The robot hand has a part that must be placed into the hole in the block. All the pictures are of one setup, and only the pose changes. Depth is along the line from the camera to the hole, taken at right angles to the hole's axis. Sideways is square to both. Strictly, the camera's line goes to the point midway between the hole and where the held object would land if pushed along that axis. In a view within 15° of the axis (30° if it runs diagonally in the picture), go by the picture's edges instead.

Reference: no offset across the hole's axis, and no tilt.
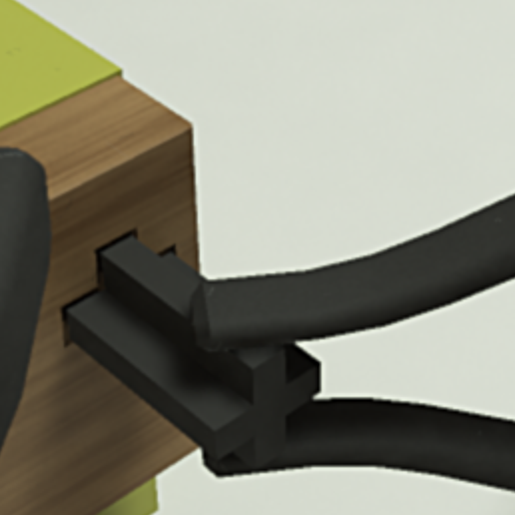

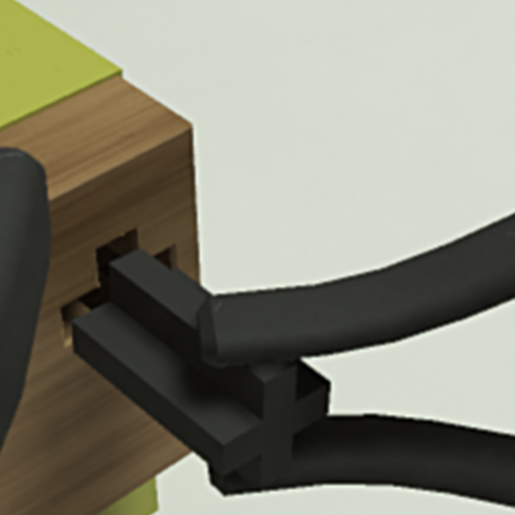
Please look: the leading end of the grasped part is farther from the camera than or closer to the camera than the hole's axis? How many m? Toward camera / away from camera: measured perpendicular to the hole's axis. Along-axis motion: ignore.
0.0023 m closer

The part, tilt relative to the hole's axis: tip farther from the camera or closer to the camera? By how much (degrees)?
0.0 degrees

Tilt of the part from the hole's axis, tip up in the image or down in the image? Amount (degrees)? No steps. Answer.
0.0 degrees

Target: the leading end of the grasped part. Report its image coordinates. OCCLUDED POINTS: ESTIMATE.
[126, 309]

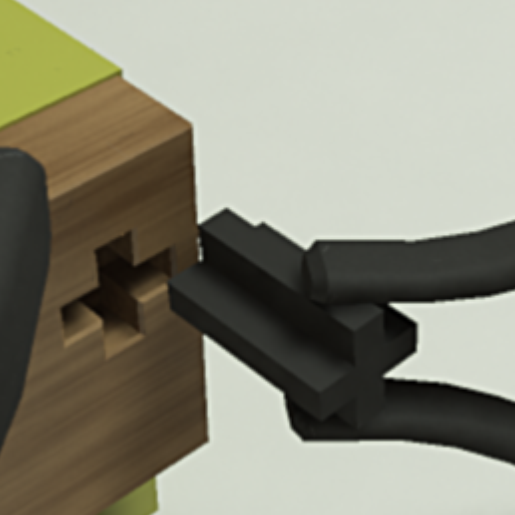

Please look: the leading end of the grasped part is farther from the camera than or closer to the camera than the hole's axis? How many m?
0.0116 m farther

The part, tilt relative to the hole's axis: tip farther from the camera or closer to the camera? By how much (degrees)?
0.4 degrees farther

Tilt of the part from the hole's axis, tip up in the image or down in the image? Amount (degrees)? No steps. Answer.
0.7 degrees down

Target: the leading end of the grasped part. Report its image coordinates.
[217, 264]

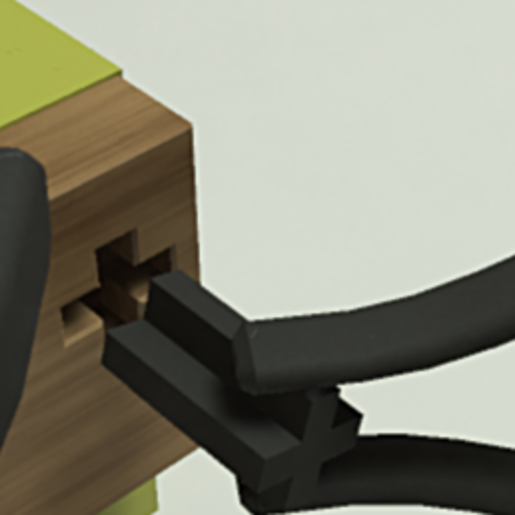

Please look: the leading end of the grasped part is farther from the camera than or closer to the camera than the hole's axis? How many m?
0.0020 m farther

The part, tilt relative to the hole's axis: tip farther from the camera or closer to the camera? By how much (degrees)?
2.4 degrees closer

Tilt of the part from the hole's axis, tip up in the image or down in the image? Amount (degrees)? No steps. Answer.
0.0 degrees

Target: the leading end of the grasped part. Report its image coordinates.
[154, 329]
